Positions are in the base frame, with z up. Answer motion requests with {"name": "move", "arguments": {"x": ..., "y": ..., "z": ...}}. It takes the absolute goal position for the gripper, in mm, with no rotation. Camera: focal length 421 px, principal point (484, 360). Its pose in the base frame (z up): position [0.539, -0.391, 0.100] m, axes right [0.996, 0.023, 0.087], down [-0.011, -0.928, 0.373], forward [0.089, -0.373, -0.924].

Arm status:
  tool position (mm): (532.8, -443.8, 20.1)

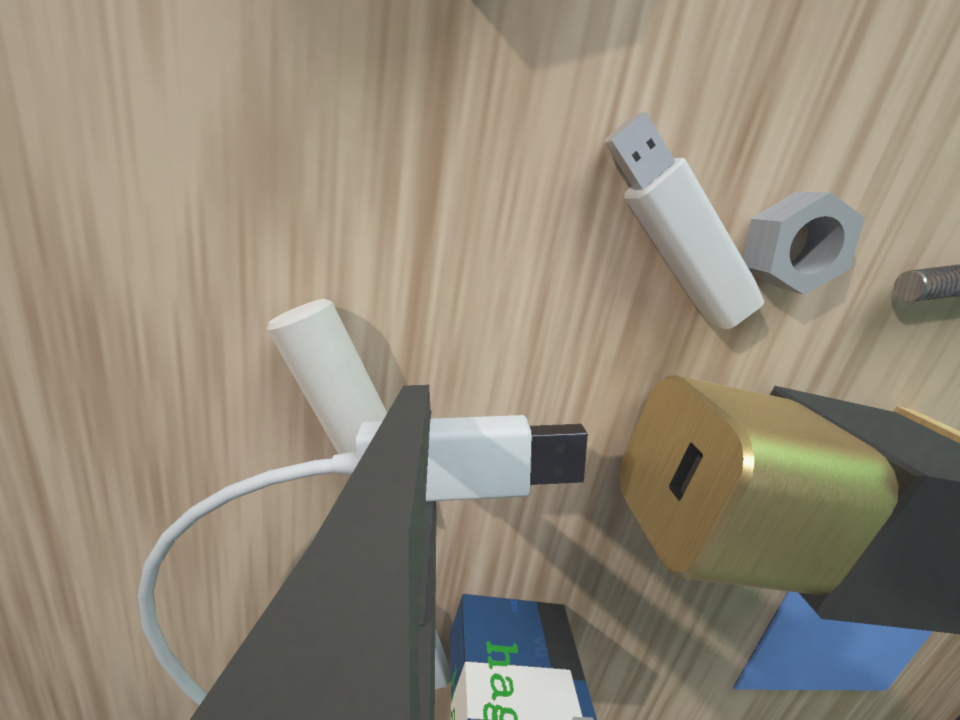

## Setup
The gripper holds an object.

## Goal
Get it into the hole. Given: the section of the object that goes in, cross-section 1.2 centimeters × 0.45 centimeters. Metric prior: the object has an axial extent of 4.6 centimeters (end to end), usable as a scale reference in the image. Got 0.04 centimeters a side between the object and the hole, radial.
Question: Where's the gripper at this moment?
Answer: (532.8, -443.8, 20.1)
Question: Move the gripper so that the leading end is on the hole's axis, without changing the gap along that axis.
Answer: {"name": "move", "arguments": {"x": 532.8, "y": -443.6, "z": 20.9}}
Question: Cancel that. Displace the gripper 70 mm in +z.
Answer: {"name": "move", "arguments": {"x": 532.8, "y": -443.8, "z": 90.1}}
